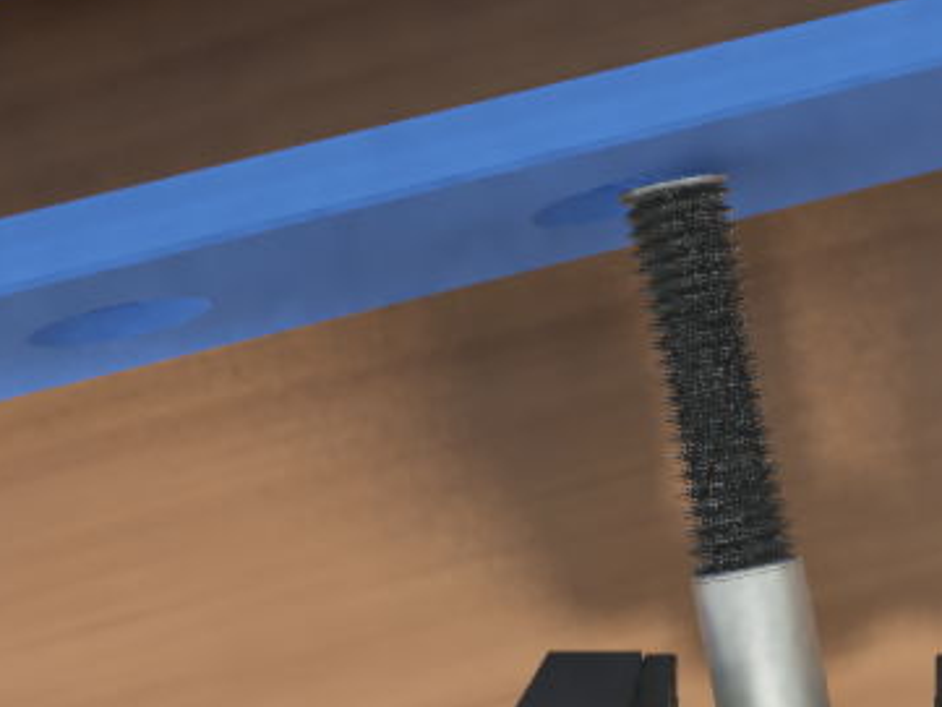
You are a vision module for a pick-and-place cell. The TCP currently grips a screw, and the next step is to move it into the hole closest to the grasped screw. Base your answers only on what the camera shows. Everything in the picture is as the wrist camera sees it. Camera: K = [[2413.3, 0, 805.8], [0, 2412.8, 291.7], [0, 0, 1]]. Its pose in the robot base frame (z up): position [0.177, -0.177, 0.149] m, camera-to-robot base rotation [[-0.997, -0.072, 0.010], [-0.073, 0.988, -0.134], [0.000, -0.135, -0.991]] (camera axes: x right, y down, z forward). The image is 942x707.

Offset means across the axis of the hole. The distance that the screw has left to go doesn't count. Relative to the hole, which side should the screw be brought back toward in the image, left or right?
Left

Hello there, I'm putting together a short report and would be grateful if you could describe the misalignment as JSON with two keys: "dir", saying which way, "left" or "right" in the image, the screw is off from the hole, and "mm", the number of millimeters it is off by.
{"dir": "right", "mm": 2.9}

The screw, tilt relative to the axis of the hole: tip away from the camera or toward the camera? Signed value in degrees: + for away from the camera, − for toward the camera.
-5.3

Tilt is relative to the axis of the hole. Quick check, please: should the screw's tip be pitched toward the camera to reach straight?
No

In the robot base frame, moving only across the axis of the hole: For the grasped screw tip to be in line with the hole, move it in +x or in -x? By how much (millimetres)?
2.9 mm +x

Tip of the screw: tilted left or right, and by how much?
Right by 2.8°

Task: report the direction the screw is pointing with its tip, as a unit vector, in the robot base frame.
[0.26, -0.96, 0.09]

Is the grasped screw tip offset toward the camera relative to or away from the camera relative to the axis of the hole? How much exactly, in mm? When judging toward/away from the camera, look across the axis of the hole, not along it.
3.5 mm toward

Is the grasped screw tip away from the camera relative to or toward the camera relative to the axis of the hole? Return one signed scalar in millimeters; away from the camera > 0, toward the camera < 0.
-3.5

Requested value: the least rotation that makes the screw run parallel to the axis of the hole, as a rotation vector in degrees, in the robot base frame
[5, 2, 3]
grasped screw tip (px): [672, 183]
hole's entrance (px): [618, 200]
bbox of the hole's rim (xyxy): [555, 181, 681, 219]
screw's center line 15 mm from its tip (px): [727, 469]
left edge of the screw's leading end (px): [616, 193]
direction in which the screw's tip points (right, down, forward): [-0.19, -0.98, 0.04]

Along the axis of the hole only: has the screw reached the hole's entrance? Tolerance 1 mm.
yes
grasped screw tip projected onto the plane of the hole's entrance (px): [670, 175]
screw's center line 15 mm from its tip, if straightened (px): [741, 465]
